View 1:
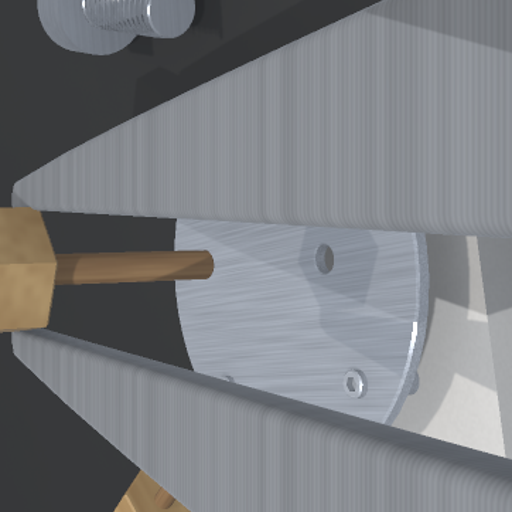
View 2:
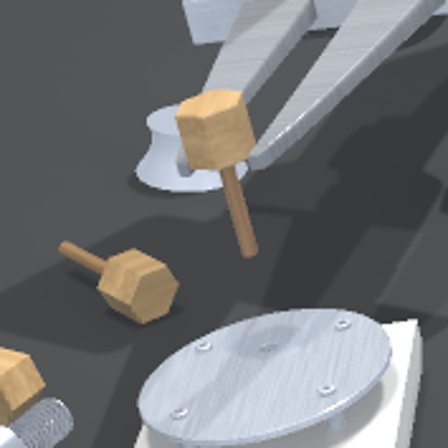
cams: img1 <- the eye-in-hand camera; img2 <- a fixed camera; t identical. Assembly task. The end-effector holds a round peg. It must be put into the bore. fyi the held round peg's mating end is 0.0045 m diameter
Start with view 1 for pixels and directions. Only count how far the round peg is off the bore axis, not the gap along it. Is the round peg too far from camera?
No

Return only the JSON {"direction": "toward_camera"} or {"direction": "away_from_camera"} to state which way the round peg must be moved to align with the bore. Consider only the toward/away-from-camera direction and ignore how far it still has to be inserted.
{"direction": "away_from_camera"}
